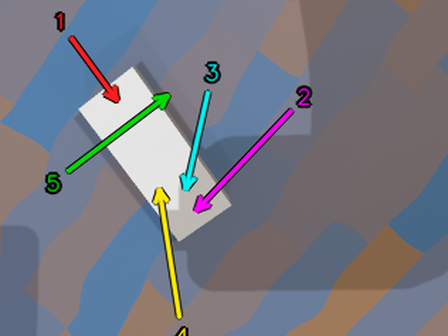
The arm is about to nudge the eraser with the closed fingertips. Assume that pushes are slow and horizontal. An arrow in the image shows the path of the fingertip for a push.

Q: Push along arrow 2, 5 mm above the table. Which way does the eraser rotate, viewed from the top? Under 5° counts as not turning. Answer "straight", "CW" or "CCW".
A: CW
